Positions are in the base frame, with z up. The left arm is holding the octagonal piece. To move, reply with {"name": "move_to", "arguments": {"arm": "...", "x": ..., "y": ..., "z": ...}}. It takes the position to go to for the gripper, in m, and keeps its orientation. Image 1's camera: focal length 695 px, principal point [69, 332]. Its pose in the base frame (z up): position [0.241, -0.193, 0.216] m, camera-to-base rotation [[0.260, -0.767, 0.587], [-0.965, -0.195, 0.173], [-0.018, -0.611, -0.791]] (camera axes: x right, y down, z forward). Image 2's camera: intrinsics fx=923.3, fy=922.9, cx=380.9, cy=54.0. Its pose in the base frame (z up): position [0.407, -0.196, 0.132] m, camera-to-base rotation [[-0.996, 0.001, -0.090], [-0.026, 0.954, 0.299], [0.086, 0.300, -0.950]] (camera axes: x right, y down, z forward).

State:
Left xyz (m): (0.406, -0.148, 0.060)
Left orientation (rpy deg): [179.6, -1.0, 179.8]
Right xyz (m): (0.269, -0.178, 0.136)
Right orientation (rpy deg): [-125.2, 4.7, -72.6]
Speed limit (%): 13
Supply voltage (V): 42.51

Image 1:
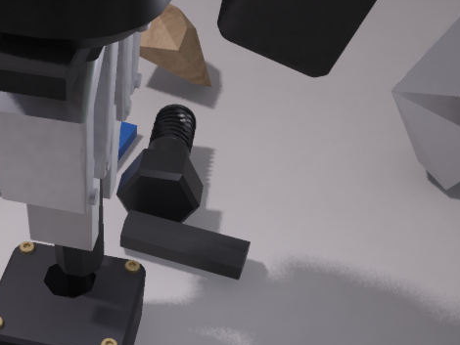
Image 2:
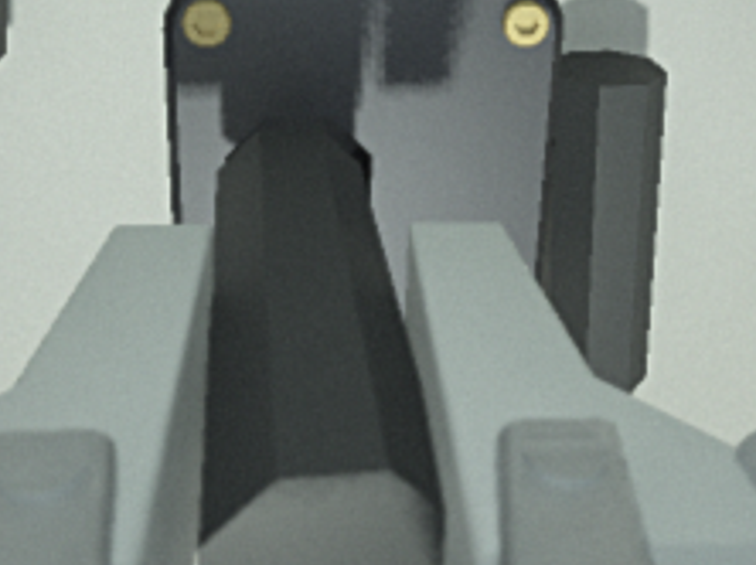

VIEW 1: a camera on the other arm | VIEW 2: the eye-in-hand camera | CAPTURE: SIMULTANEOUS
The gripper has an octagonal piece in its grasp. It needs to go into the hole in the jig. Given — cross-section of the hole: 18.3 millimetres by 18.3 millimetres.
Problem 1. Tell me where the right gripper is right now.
(0.269, -0.178, 0.136)

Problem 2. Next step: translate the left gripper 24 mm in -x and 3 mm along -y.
{"name": "move_to", "arguments": {"arm": "left", "x": 0.382, "y": -0.151, "z": 0.060}}
